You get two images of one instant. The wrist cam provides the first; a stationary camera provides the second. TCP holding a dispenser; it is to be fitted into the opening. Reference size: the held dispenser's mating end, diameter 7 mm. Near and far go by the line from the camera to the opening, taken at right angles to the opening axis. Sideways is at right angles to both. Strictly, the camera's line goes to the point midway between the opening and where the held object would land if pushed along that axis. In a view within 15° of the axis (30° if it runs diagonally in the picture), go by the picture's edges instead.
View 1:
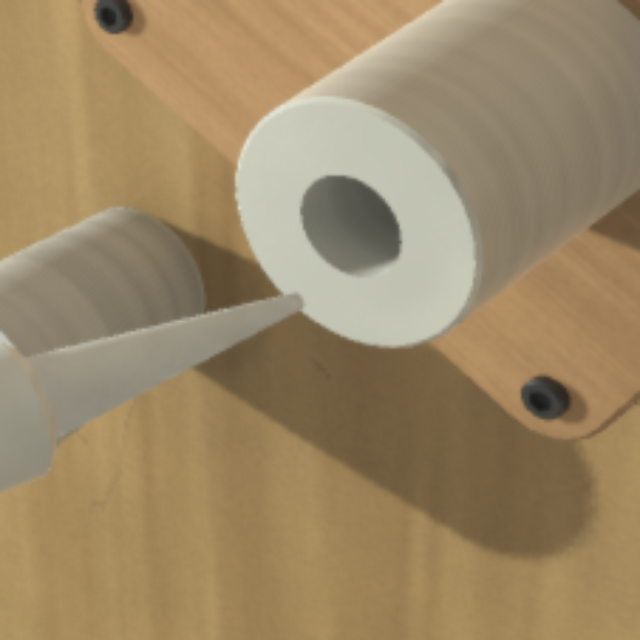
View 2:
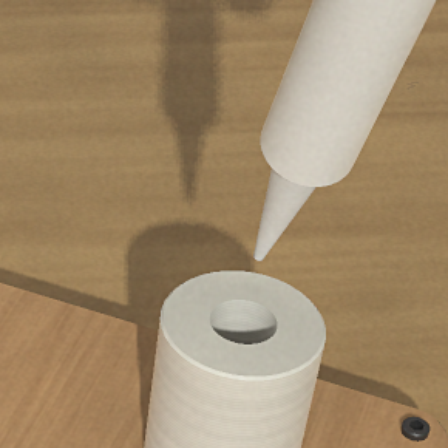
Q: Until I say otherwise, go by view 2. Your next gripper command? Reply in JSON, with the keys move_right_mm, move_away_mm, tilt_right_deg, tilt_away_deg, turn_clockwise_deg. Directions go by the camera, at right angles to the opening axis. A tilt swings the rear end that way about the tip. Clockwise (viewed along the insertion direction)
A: {"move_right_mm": -0.5, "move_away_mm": -2.4, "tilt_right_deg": -8, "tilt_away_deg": 18, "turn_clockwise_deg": 0}
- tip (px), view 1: (298, 300)
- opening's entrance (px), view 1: (349, 226)
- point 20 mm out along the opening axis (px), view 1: (185, 340)
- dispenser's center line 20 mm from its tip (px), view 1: (66, 388)
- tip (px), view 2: (258, 256)
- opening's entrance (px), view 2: (243, 321)
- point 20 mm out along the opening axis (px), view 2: (264, 200)
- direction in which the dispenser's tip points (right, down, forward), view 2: [-0.13, 0.43, 0.89]
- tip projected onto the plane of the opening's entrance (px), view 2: (249, 310)
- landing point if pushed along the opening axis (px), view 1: (373, 247)
